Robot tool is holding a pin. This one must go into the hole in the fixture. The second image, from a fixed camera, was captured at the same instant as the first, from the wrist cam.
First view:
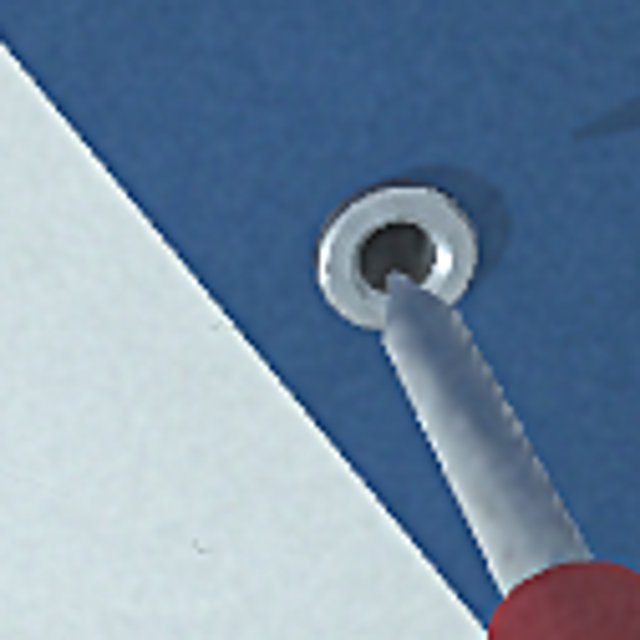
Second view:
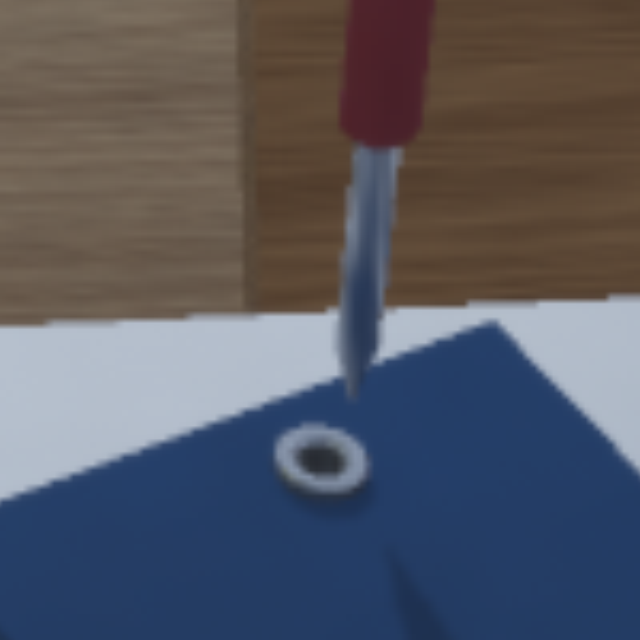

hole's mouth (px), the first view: (400, 262)
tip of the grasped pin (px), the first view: (394, 276)
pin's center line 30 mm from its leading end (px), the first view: (528, 539)
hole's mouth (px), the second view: (322, 456)
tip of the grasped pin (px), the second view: (351, 397)
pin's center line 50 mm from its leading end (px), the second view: (389, 29)
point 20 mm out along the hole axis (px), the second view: (351, 319)
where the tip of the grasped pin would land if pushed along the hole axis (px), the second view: (341, 445)
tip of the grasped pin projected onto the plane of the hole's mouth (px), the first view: (368, 235)

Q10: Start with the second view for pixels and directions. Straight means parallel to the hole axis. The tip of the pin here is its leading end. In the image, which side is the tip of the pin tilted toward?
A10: Right

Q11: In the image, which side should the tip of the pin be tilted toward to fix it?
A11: Left

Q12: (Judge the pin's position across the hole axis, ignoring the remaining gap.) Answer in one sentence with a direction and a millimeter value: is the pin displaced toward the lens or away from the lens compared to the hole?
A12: It is displaced 2.5 mm away from the lens.

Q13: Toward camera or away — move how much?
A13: 2.5 mm toward the camera.
